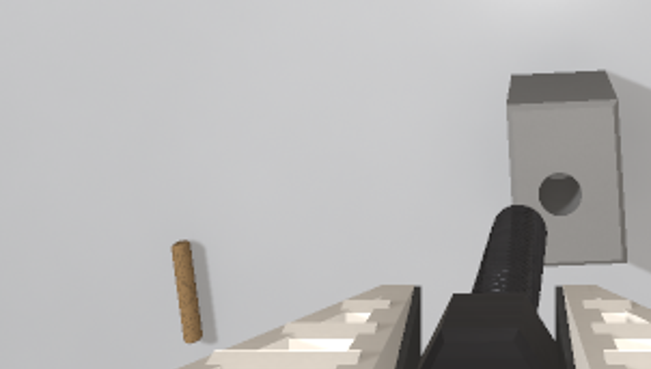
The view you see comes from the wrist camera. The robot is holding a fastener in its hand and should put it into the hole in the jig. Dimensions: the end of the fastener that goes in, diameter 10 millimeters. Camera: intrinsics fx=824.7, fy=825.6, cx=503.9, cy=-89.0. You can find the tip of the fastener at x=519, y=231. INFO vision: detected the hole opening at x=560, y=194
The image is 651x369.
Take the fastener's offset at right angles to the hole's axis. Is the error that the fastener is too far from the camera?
No

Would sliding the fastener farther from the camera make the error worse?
No

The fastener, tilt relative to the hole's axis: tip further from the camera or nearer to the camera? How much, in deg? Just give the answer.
0 degrees

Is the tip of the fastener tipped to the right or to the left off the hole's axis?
right

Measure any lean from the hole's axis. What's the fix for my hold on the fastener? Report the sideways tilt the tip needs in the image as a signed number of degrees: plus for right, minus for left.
-3°
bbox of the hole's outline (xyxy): [538, 172, 581, 216]
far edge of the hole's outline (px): x=560, y=216
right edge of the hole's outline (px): x=581, y=194
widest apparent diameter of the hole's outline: 44 px
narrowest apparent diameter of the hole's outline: 43 px
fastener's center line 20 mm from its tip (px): x=508, y=281
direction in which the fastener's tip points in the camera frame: [0.10, 0.01, 0.99]
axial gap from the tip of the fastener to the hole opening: 65 mm
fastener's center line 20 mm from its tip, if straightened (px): x=516, y=282
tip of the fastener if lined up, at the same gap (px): x=569, y=320
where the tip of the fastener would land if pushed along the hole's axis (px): x=525, y=133
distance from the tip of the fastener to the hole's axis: 18 mm
